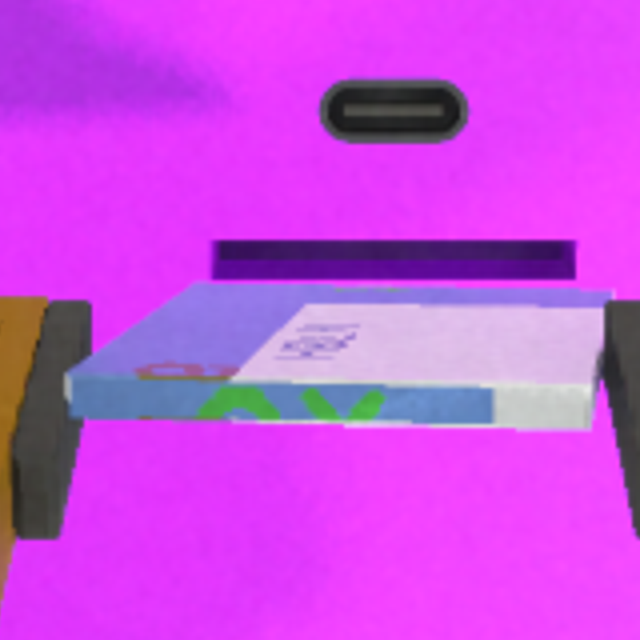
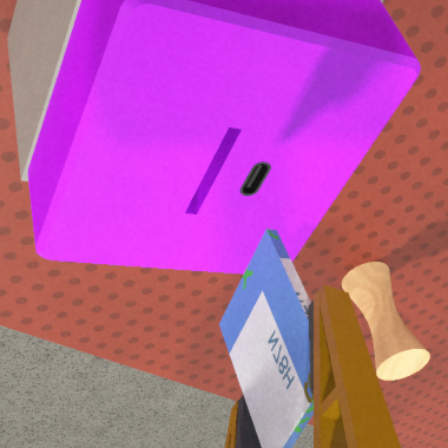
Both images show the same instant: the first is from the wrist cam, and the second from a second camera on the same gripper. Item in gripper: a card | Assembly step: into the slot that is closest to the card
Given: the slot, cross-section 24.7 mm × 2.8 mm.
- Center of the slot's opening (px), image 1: (393, 259)
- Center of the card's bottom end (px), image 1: (402, 303)
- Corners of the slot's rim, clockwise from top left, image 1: (210, 239), (577, 239), (576, 280), (210, 280)
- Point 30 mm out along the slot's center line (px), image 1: (403, 315)
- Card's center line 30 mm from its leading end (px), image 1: (330, 394)
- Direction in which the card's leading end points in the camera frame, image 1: [0.13, -0.05, 0.99]
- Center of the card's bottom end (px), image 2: (246, 278)
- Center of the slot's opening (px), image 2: (212, 173)
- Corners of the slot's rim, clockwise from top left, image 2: (229, 127), (241, 129), (196, 214), (184, 213)
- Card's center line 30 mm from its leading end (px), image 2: (299, 411)
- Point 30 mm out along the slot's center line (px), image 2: (248, 289)
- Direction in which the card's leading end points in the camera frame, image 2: [-0.30, -0.65, 0.70]
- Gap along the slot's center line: 27 mm
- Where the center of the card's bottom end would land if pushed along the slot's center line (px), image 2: (213, 173)
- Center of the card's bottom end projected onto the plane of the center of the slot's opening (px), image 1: (394, 254)
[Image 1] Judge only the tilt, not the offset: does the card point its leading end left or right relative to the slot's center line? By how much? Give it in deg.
Right, 8°
